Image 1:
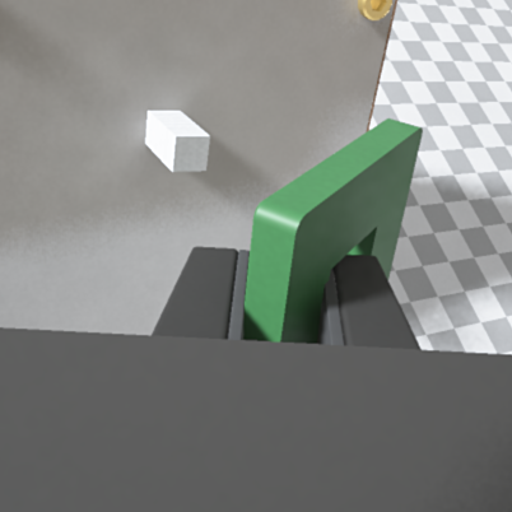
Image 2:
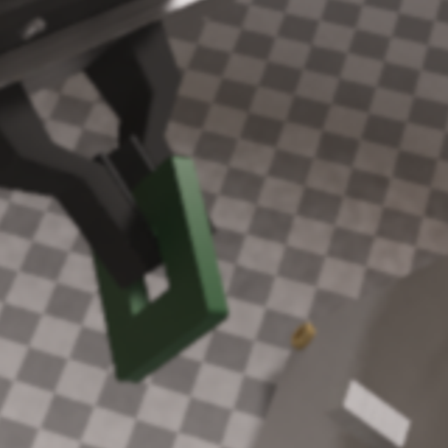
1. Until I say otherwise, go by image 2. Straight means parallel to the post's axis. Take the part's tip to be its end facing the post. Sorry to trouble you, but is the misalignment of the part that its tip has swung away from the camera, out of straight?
Yes
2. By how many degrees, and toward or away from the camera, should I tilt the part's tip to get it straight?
21 degrees, toward the camera.
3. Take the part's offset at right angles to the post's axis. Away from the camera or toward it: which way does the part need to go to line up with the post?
toward
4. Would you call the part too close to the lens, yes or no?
No
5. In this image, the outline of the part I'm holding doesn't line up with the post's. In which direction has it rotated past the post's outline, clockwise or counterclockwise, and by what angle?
Counterclockwise, 6°.
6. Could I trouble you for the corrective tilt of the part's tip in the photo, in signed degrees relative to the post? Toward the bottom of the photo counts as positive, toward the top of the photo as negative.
+26°
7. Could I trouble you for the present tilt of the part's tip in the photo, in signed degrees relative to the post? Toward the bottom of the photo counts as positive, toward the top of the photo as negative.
-26°
